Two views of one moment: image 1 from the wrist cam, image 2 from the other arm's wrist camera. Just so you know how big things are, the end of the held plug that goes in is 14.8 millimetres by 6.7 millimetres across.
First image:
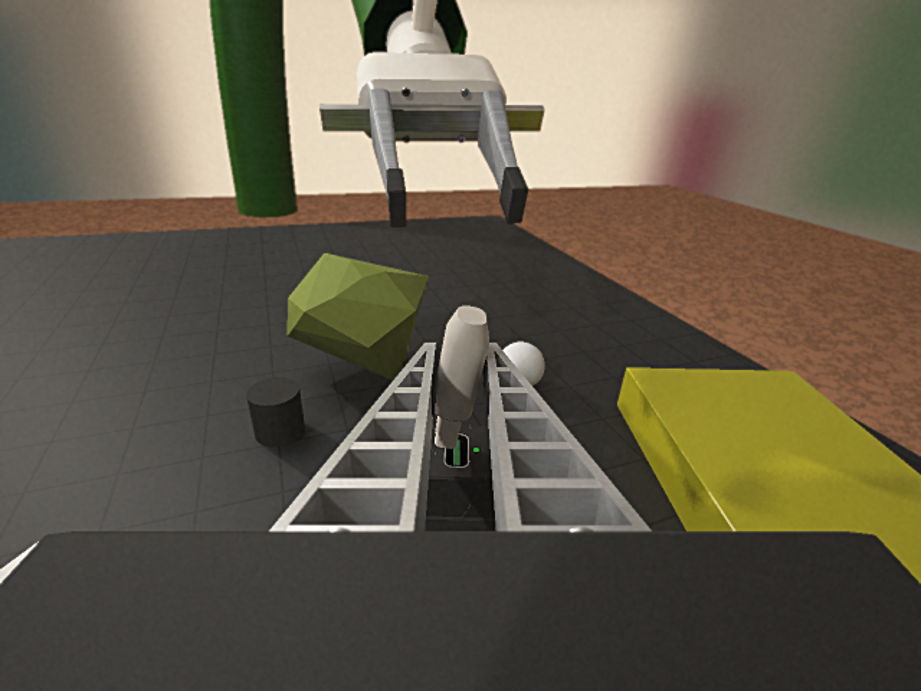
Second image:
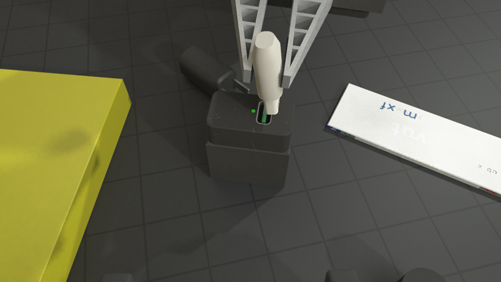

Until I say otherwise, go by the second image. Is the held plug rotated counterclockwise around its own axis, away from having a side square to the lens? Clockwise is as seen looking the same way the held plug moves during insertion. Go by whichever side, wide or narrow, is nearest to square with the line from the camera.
No
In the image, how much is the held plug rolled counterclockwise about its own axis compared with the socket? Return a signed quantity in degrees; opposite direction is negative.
0
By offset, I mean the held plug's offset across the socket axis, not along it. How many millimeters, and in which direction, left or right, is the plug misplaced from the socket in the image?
4 mm, right
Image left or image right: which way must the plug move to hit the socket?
Image left
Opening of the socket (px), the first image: [456, 450]
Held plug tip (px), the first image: [445, 432]
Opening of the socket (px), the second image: [264, 112]
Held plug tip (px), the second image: [272, 104]
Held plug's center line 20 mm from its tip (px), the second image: [269, 76]
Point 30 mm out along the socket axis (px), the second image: [267, 73]
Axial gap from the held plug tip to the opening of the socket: 7 mm
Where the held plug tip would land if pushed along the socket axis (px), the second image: [272, 112]
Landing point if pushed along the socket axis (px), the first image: [444, 450]
